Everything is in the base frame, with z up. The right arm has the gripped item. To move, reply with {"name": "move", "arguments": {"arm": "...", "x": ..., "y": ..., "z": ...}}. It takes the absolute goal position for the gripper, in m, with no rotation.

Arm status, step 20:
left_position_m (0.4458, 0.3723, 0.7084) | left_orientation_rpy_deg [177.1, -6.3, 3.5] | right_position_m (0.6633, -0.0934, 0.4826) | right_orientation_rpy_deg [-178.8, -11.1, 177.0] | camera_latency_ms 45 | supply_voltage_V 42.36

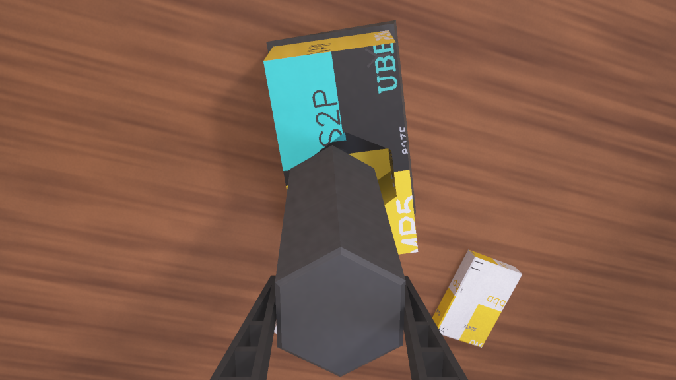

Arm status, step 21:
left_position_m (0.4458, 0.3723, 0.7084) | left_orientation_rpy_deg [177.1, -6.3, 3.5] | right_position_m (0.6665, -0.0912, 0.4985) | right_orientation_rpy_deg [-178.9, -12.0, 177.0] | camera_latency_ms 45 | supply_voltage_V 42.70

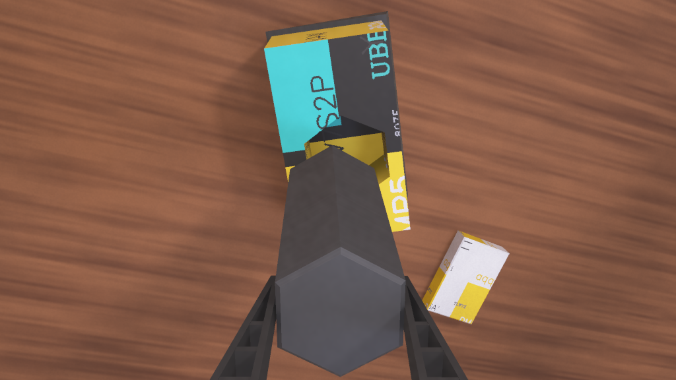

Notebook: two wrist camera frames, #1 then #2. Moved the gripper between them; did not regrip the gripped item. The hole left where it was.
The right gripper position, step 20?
(0.6633, -0.0934, 0.4826)
